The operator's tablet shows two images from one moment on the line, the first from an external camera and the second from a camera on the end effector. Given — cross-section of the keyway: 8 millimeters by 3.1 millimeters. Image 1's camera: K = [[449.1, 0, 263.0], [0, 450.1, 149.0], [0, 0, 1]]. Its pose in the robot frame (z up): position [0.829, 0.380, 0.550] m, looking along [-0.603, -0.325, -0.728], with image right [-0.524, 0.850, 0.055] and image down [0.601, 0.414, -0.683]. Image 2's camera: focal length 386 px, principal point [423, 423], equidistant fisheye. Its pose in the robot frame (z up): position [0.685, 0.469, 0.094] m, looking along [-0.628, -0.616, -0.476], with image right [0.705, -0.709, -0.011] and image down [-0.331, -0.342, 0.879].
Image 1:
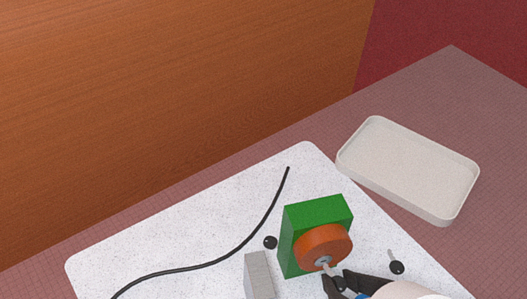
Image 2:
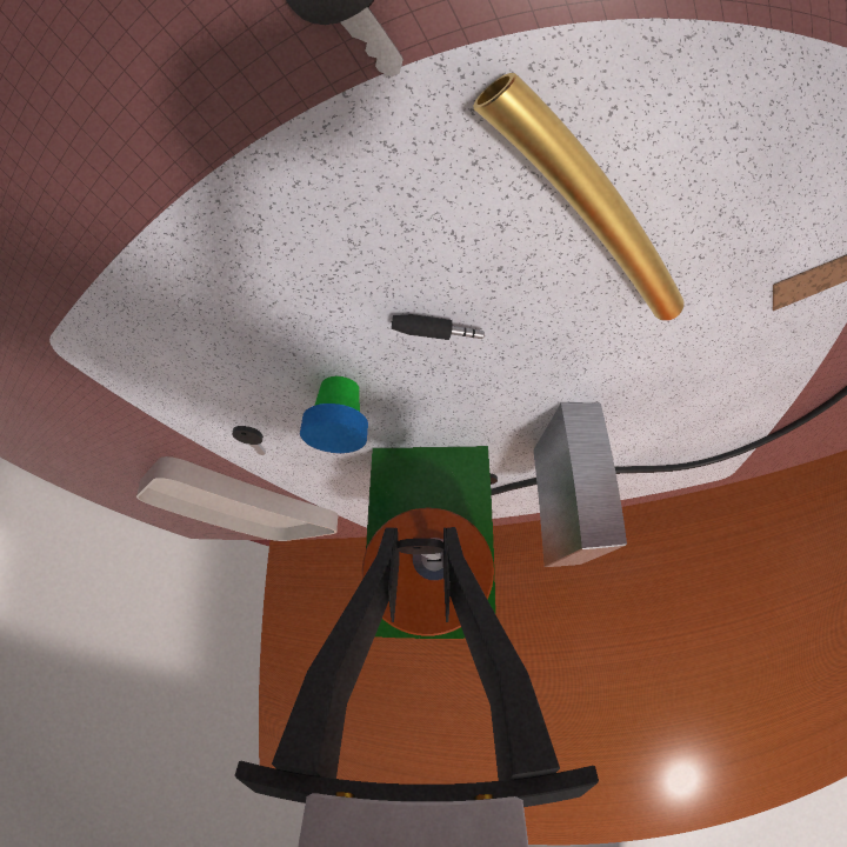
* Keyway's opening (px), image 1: [323, 261]
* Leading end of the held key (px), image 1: [324, 263]
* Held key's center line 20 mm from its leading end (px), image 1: [333, 277]
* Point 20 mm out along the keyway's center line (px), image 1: [329, 275]
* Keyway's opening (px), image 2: [434, 558]
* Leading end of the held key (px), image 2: [434, 557]
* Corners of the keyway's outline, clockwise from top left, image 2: [426, 555], [441, 555], [442, 561], [426, 561]
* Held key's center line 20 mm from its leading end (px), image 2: [425, 550]
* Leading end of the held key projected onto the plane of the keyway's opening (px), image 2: [434, 558]
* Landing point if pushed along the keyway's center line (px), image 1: [323, 261]

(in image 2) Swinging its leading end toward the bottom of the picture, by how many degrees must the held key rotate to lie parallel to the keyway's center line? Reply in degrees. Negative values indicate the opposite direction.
-1

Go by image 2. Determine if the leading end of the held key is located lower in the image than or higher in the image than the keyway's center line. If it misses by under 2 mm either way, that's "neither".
neither

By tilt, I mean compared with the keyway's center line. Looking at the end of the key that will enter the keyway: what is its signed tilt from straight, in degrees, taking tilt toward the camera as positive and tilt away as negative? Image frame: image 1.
5°

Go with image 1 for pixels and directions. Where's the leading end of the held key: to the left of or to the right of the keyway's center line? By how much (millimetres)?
Left, 0.3 mm
